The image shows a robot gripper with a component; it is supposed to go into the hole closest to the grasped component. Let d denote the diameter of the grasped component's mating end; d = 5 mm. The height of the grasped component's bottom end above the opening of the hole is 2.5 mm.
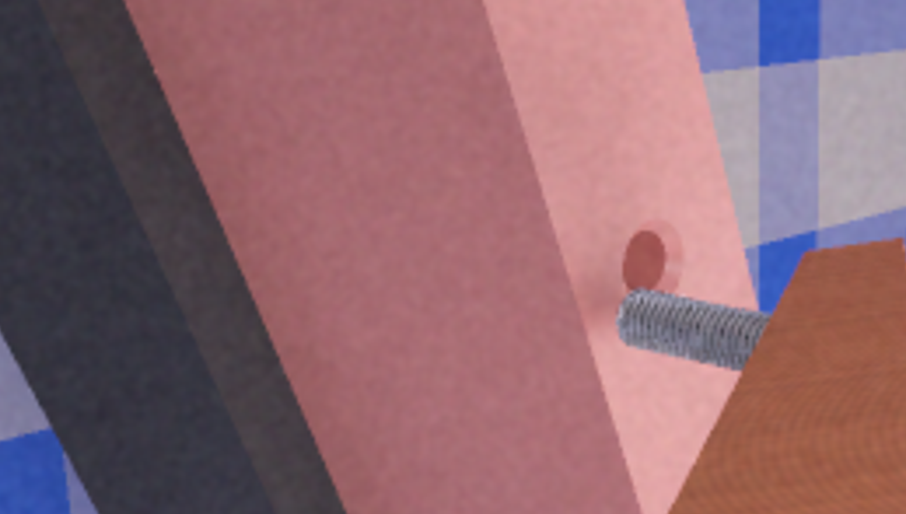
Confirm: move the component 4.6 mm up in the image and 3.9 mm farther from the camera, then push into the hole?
Yes. It's already straight, so go ahead.
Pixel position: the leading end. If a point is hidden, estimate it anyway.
(635, 317)
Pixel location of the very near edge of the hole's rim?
(632, 259)
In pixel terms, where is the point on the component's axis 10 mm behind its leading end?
(732, 338)
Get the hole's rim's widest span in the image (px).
65
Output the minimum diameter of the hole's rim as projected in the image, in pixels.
43
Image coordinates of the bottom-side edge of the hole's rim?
(647, 296)
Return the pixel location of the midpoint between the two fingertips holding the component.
(875, 348)
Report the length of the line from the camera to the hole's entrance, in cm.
13.9 cm
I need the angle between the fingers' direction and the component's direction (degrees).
59
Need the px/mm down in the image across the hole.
12.0
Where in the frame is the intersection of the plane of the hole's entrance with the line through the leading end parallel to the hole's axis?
(612, 312)
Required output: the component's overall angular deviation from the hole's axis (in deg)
0
